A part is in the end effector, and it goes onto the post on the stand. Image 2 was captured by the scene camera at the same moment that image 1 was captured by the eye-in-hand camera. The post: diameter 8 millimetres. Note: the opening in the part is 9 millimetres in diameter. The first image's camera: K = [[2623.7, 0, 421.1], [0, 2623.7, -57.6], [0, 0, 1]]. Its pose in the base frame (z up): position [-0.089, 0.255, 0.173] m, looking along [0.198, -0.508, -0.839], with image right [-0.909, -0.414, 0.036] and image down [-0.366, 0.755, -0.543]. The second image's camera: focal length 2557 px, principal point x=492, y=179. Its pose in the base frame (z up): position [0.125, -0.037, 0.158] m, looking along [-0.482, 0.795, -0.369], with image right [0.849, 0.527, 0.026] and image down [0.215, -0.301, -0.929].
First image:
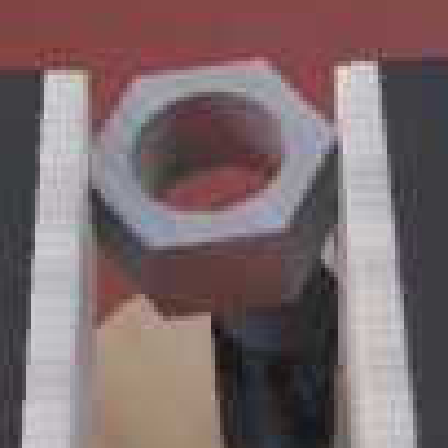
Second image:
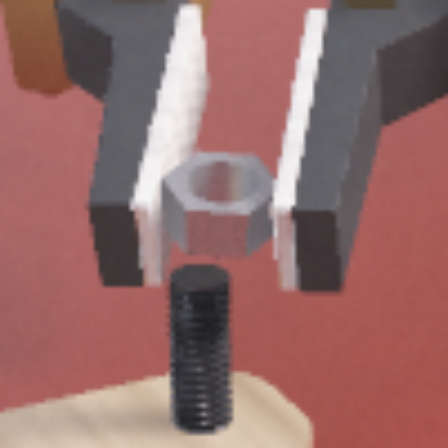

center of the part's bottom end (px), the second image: x=220, y=227
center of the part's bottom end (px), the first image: x=221, y=226
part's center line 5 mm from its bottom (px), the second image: x=221, y=194
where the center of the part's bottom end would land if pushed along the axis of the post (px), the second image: x=221, y=280
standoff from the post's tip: 7.1 mm
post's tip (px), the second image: x=199, y=275
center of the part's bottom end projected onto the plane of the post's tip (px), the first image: x=224, y=279

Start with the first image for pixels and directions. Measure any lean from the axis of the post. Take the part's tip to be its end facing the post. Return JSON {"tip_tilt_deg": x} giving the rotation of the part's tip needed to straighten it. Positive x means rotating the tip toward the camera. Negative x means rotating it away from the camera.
{"tip_tilt_deg": -12}

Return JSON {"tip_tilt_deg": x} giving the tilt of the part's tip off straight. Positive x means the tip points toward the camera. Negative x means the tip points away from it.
{"tip_tilt_deg": 12}
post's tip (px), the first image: x=274, y=295
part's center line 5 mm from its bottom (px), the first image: x=211, y=171

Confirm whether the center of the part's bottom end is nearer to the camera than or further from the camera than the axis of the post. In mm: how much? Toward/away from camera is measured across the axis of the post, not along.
further, 1.3 mm

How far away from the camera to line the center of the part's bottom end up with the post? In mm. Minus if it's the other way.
-1.3

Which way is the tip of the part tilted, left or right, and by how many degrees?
Right, 4 degrees

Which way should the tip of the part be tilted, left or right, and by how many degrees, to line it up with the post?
Left, 4 degrees
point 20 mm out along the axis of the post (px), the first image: x=270, y=136
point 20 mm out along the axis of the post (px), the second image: x=196, y=125

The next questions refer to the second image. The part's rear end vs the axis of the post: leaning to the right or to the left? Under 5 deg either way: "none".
none
